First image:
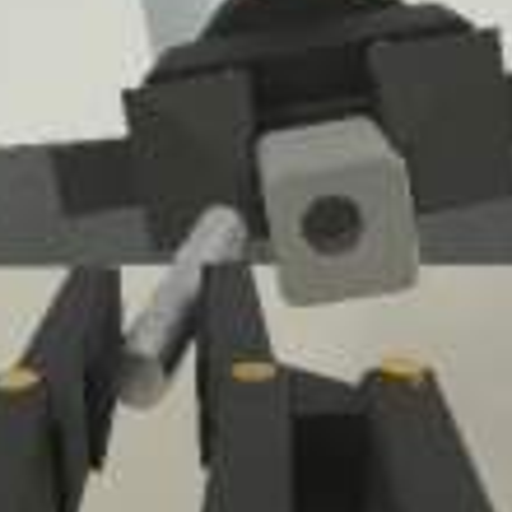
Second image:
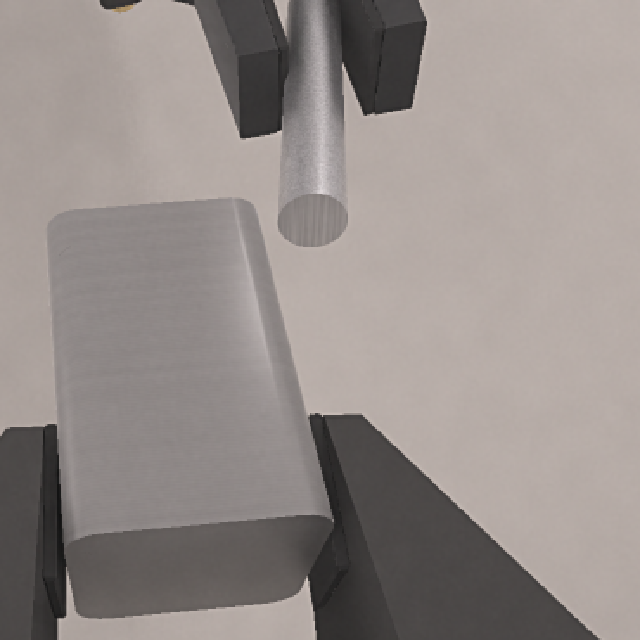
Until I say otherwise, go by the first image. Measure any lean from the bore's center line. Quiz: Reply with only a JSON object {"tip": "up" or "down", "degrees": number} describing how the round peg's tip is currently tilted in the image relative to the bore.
{"tip": "up", "degrees": 8}

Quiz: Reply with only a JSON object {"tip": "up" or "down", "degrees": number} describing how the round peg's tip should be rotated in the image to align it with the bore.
{"tip": "down", "degrees": 8}

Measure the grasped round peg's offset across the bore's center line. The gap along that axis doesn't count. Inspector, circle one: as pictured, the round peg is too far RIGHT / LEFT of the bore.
Left

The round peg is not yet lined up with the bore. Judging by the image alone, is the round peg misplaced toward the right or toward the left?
Toward the left

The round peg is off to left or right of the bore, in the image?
Left

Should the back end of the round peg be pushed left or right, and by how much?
Right, 12°

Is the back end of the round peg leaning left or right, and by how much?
Left, 12°

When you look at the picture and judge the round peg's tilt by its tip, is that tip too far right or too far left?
The tip is too far right.
